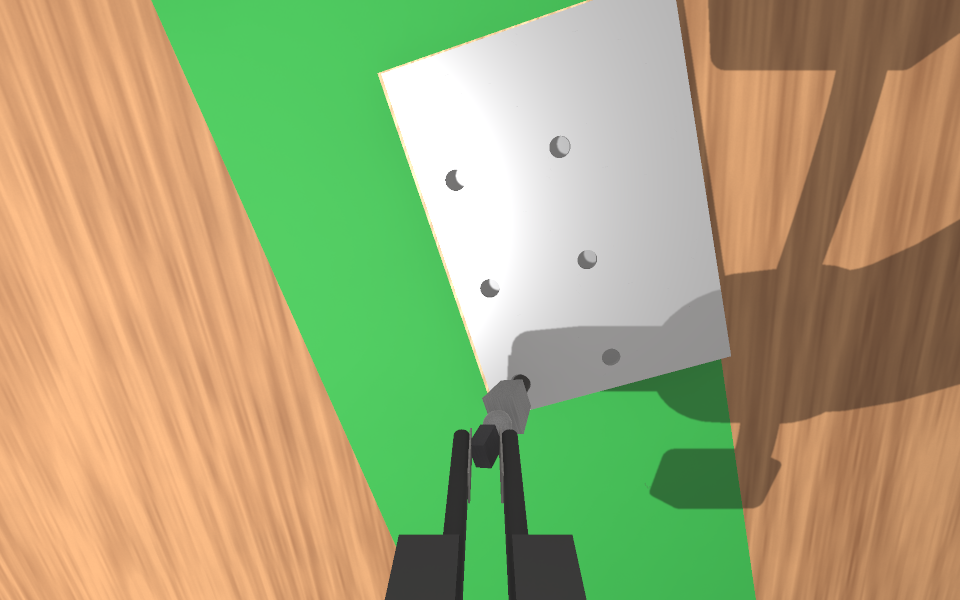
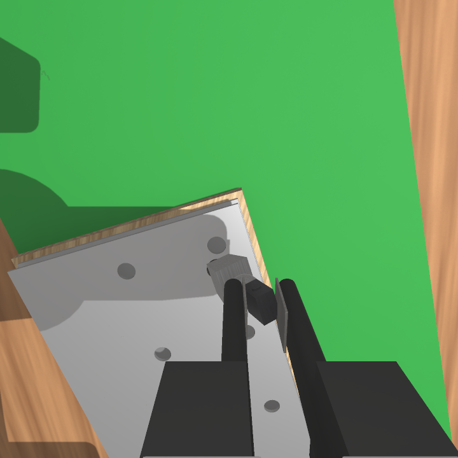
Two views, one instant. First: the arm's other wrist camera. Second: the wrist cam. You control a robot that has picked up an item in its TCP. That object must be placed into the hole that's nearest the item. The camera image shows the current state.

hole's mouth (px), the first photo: (519, 382)
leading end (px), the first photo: (522, 382)
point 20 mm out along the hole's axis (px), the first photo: (522, 403)
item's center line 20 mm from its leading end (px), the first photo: (507, 408)
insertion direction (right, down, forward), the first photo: [0.00, -0.30, 0.95]
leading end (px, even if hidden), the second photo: (215, 267)
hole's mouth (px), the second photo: (216, 245)
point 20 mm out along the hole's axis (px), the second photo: (215, 262)
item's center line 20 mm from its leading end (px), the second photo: (232, 280)
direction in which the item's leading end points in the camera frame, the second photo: [-0.39, -0.15, 0.91]
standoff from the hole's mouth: 11.7 mm
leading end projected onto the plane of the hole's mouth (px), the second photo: (216, 257)
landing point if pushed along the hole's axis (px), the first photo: (520, 370)
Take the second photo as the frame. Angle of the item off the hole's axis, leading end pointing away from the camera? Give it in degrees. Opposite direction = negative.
11
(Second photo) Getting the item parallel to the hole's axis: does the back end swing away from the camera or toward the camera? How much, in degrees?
away, 11 degrees
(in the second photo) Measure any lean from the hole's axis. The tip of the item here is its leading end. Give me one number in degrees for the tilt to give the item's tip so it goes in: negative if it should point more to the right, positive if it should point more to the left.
-22°
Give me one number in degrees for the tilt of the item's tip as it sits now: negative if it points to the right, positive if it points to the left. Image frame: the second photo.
+22°
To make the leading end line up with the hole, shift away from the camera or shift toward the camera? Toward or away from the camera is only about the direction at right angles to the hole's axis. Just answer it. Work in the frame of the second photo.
toward
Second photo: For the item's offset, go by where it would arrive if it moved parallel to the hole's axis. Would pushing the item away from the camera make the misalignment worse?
Yes
